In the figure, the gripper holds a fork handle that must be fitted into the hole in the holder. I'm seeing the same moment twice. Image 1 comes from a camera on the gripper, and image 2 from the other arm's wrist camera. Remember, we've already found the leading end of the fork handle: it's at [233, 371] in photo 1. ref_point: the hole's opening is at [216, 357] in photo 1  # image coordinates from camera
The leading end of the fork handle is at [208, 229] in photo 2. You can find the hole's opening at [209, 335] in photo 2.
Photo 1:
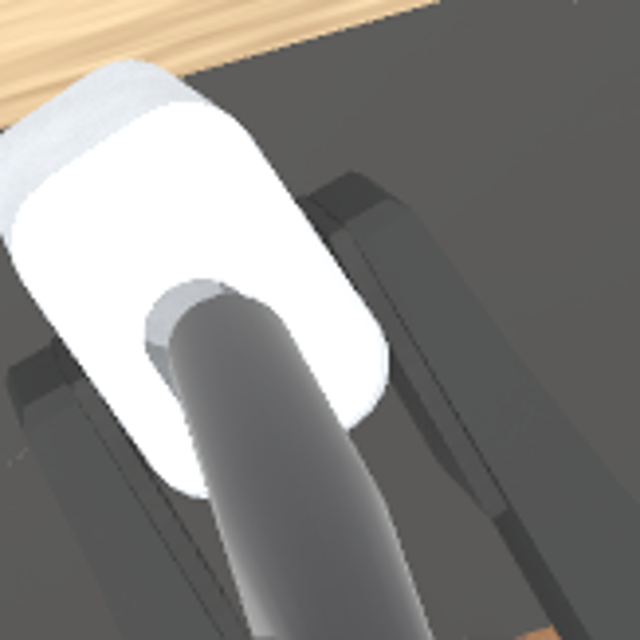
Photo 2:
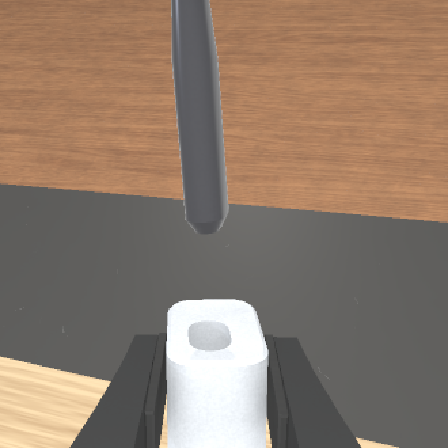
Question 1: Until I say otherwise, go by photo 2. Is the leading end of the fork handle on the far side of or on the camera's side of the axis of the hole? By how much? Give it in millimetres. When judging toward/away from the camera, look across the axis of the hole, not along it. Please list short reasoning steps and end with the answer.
Photo 2: leading end at [208, 229], hole at [209, 335]
Photo 1: leading end at [233, 371], hole at [216, 357]
Let g be the gap along the axis, d the offset away from photo 2's camera, and s the offset to the right in photo 2
s ≈ -0.2 mm
In photo 2 it looks 28.0 mm out along the axis: 0.89 g + 0.46 d = 28.0
In photo 1 it looks 1.8 mm out along the axis: 0.31 g - 0.95 d + 0.08 s = 1.8
Solving: g = 27.8 mm, d = 7.1 mm
Answer: Far side, 7.1 mm

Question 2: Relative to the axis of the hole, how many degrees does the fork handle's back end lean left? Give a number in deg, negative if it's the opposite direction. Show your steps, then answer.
Leading end at [208, 229]
50 mm back along its center line: [194, 42]
If it were straight, that would be at [208, 41]
The difference has a component of 14.9 px left
At about 3.88 px/mm, that's 14.9 / 3.88 = 3.8 mm
Its back end leans asin(3.8 / 50) = 4° that way, so its leading end points right
Answer: 4

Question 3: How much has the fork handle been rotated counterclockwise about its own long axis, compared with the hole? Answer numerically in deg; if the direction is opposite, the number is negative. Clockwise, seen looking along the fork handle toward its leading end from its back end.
-18
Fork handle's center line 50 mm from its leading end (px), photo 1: [329, 596]
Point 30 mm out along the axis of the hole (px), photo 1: [284, 447]
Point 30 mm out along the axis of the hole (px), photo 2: [209, 228]
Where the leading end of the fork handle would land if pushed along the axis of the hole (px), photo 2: [208, 322]
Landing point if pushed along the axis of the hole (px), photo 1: [178, 298]
